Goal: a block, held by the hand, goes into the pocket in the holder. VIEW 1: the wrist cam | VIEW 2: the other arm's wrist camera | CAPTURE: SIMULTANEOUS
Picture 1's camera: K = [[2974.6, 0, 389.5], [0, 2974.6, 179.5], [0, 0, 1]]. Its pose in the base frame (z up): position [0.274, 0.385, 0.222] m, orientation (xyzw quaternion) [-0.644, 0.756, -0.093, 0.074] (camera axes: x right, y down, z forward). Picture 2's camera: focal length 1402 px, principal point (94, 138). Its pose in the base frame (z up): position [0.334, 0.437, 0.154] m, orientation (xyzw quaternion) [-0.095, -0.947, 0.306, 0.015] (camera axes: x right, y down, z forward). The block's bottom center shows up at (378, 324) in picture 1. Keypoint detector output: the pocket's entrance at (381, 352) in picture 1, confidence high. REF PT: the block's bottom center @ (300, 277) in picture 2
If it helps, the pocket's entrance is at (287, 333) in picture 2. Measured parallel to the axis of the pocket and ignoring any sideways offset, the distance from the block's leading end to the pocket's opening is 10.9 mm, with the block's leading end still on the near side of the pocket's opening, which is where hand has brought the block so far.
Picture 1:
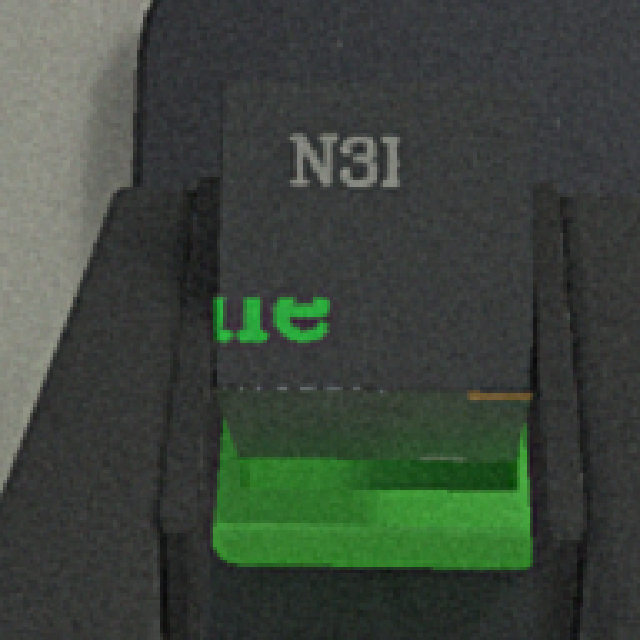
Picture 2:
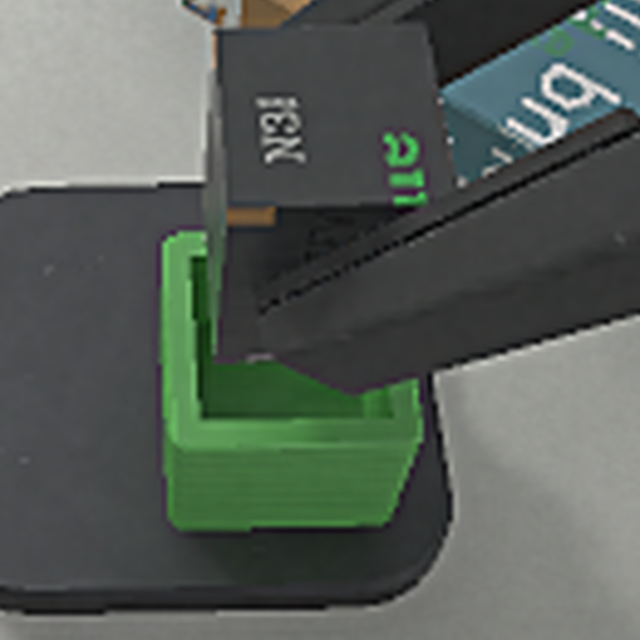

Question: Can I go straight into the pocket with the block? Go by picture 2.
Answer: Yes. It's lined up and straight, so guide it straight in.
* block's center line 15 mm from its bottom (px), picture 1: (376, 273)
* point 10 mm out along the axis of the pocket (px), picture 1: (382, 322)
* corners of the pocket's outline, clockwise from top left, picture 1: (247, 215), (520, 219), (518, 492), (239, 487)
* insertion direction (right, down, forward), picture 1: [-0.01, 0.23, 0.97]
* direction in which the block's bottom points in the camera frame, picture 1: [0.00, 0.23, 0.97]
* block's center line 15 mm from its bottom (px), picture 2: (318, 184)
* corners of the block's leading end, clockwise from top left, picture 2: (202, 201), (382, 196), (407, 359), (213, 364)
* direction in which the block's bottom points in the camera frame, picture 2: [0.03, 0.57, 0.82]
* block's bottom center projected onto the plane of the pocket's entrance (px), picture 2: (290, 335)
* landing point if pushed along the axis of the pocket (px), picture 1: (378, 356)
